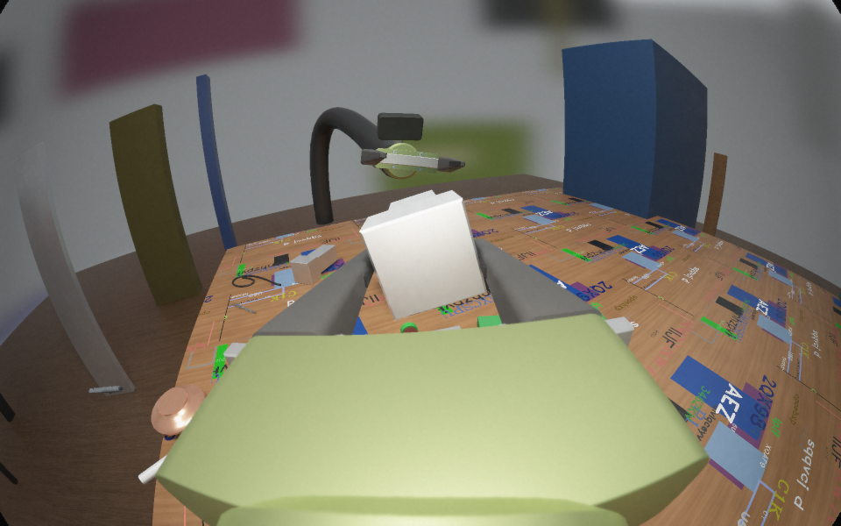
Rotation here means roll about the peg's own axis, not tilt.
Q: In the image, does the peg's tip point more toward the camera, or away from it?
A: away
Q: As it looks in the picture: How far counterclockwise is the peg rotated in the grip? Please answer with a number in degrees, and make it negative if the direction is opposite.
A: 12
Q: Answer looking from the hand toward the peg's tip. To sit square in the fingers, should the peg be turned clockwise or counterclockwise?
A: clockwise
